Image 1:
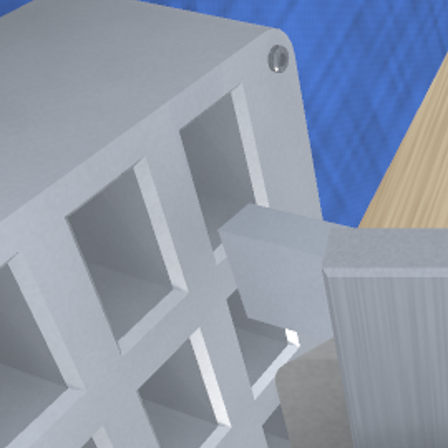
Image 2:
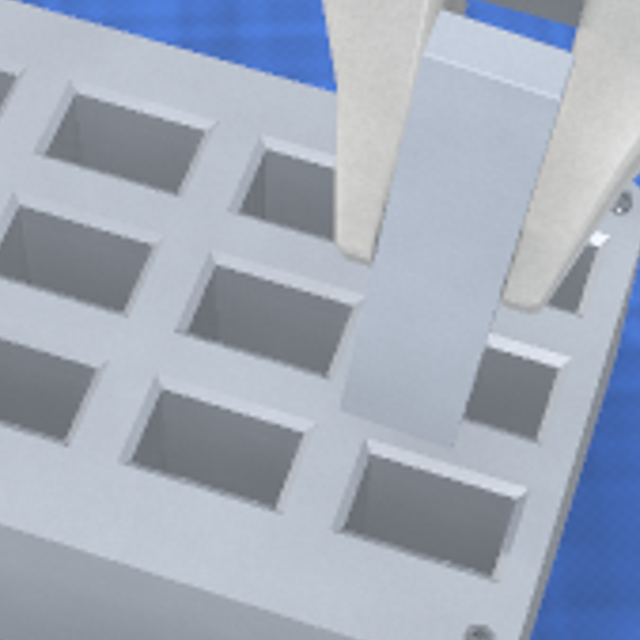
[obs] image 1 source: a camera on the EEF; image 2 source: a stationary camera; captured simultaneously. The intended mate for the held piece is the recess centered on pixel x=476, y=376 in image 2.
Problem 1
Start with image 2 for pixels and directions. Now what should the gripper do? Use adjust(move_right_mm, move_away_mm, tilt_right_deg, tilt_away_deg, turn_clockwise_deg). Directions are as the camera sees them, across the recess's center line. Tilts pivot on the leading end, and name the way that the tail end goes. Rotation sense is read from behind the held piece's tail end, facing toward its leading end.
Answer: adjust(10.7, 12.5, -5, -2, 0)
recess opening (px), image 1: (133, 259)
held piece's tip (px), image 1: (247, 261)
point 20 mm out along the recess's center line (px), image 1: (244, 292)
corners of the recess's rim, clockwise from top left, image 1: (76, 220), (141, 169), (180, 291), (125, 343)
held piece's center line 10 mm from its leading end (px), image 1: (296, 274)
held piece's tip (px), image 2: (402, 409)
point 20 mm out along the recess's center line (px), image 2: (486, 310)
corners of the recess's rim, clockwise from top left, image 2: (418, 320), (560, 363), (537, 434), (392, 390)
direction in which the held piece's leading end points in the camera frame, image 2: [-0.13, 0.62, 0.77]
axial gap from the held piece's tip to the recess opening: 8.7 mm
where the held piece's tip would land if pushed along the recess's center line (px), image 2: (399, 437)
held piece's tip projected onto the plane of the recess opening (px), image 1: (203, 248)

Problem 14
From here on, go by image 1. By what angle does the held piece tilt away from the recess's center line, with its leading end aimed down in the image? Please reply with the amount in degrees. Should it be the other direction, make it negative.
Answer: 1
